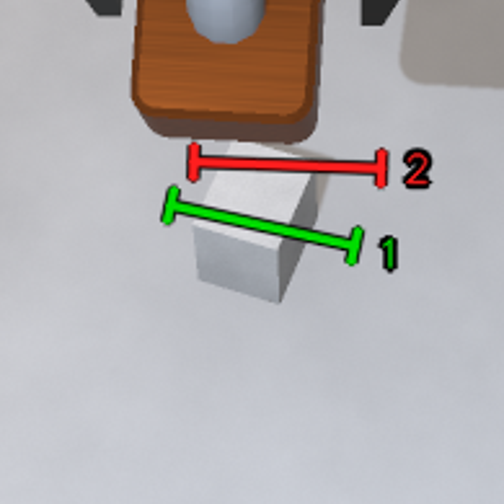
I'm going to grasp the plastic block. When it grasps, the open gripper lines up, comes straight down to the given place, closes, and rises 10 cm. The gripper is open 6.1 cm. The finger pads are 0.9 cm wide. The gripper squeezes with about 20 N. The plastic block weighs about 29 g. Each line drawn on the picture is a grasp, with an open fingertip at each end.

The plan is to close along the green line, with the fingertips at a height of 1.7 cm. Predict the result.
It's held firmly, and lifts cleanly.
